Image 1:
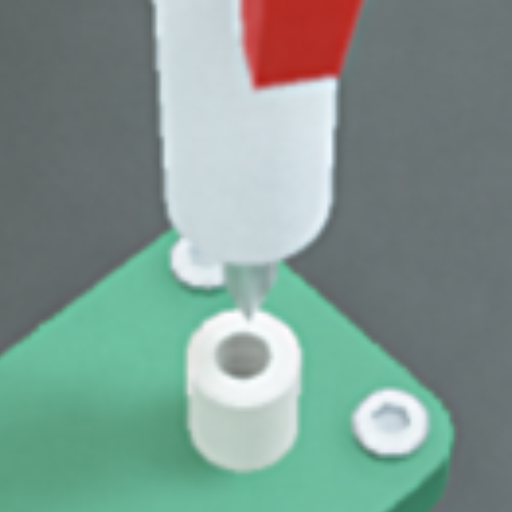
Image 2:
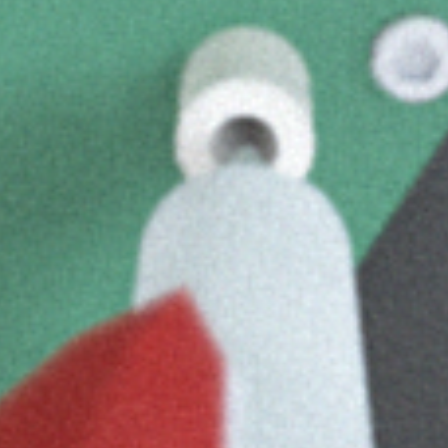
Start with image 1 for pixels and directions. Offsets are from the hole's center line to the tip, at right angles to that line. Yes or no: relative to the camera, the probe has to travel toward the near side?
Yes
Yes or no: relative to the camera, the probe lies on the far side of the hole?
Yes
